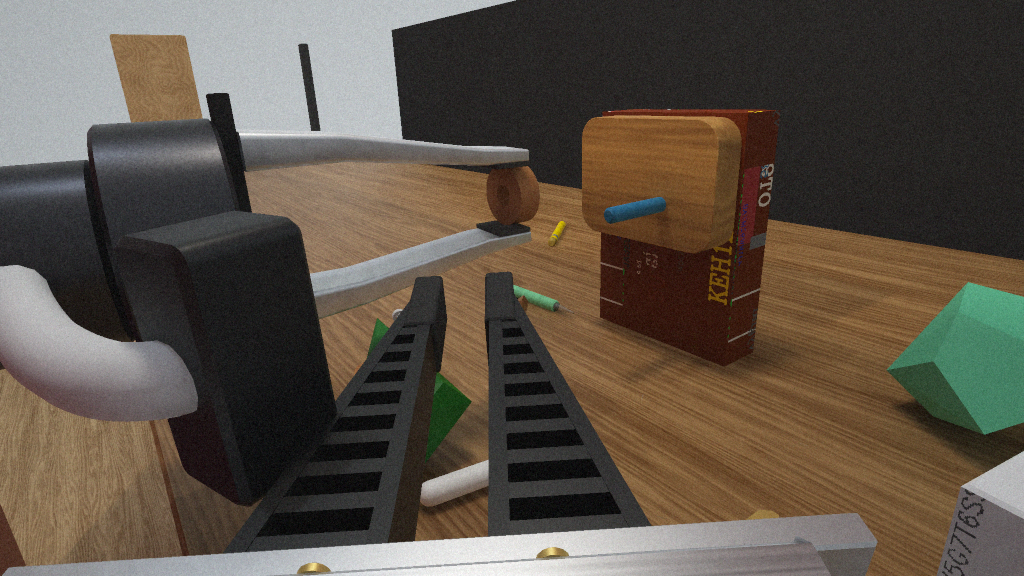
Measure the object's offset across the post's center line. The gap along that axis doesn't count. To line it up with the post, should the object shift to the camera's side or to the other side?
the camera's side
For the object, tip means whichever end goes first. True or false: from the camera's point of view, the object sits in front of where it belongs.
False
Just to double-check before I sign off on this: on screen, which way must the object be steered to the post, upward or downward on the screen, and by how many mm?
Downward, 18.7 mm
